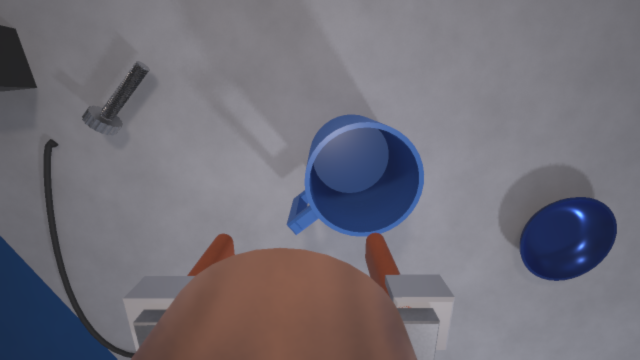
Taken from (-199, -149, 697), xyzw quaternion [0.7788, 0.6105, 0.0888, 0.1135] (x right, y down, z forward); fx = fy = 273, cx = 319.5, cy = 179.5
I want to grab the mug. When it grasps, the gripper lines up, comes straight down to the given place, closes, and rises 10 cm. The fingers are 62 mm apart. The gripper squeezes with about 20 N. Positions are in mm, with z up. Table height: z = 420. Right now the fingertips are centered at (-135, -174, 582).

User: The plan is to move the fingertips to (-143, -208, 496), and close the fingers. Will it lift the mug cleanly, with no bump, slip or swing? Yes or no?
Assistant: No
